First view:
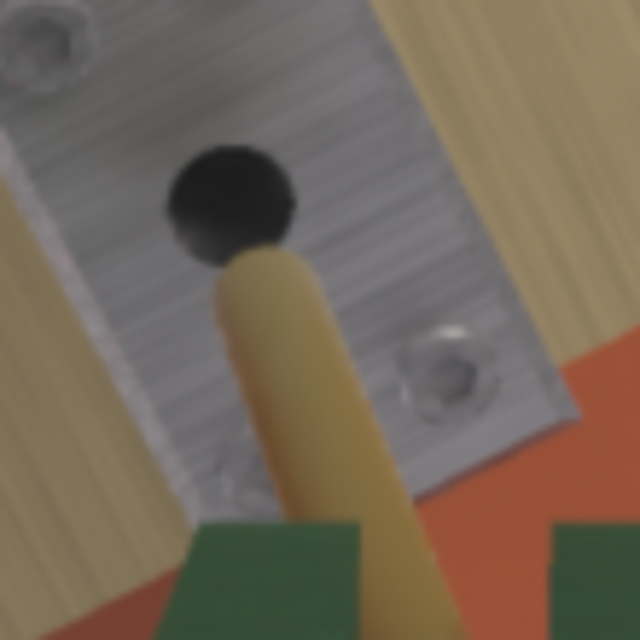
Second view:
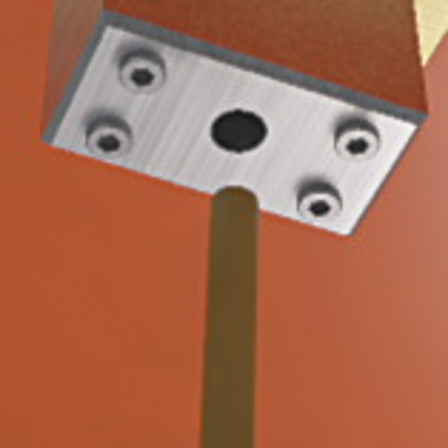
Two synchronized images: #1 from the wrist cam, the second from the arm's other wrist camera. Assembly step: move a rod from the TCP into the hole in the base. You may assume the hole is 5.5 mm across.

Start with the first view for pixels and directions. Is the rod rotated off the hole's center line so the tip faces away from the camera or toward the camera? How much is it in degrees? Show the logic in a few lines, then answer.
If it were straight, the rod would be seen about 21° from end-on
It's seen about 23° from end-on
Its rear end leans 23 - 21 = 2° away from the camera, so its tip points toward the camera
=> toward, 2 degrees
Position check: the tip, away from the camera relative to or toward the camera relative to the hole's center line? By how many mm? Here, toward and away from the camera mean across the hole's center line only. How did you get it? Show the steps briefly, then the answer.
The first view: tip at [265, 297], hole at [231, 206]
The second view: tip at [234, 201], hole at [238, 131]
Let g be the gap along the axis, d the offset away from the first view's camera, and s the offset to the right in the first view
s ≈ -0.1 mm
In the first view it looks 3.9 mm out along the axis: 0.33 g + 0.94 d = 3.9
In the second view it looks 6.3 mm out along the axis: 0.65 g - 0.38 d + 0.66 s = 6.3
Solving: g = 10.1 mm, d = 0.6 mm
=> away, 0.6 mm
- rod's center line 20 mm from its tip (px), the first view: [342, 497]
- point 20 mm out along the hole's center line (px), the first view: [295, 369]
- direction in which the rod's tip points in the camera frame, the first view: [-0.19, -0.25, 0.95]
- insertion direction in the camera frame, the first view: [-0.18, -0.22, 0.96]
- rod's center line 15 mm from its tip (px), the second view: [230, 320]
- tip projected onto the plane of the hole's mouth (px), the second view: [233, 128]
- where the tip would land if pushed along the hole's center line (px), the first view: [234, 219]
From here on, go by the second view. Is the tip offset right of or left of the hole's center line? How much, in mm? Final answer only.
left, 0.5 mm
